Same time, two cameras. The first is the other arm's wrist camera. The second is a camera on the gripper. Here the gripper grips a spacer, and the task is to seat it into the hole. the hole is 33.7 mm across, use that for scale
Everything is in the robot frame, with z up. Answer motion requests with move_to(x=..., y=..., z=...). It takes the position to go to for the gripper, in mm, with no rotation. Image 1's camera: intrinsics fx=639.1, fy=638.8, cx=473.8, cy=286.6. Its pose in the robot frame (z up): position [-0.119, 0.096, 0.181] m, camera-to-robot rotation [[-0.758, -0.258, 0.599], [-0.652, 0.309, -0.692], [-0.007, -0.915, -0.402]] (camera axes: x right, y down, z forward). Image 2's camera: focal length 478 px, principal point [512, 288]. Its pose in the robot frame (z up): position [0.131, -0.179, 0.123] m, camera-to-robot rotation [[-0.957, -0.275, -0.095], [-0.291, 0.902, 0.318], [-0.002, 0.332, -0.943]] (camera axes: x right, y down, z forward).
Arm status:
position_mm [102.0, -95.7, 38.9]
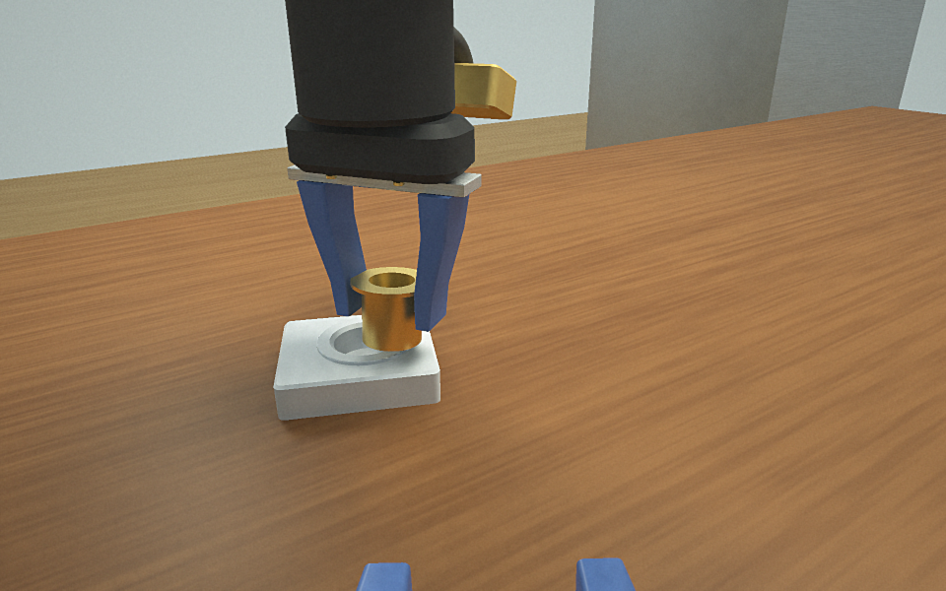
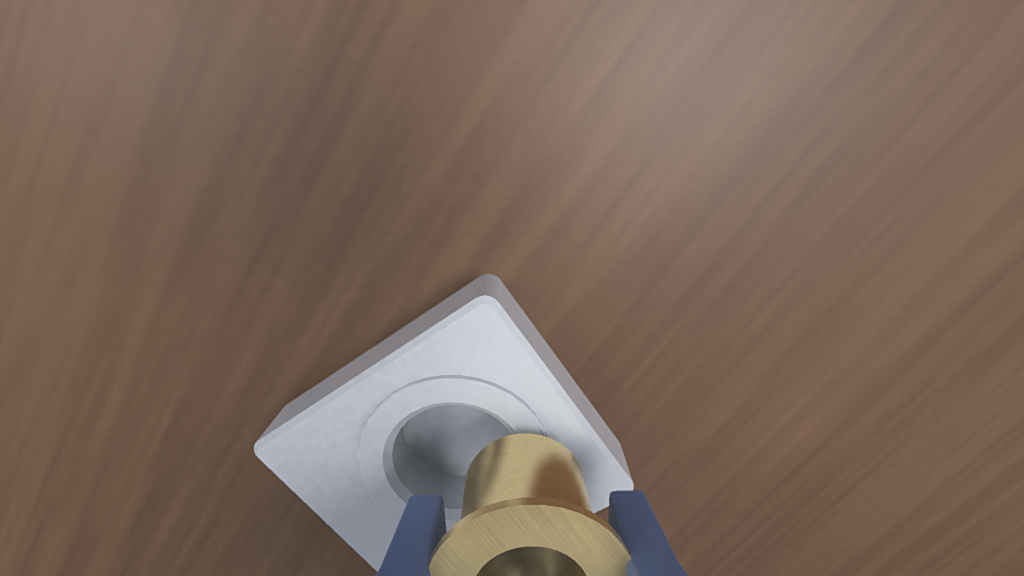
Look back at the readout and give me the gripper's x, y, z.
[102.0, -95.7, 38.9]
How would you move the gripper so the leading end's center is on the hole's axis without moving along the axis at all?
move_to(x=120.2, y=-93.1, z=38.9)
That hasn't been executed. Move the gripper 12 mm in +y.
move_to(x=102.0, y=-83.7, z=38.9)
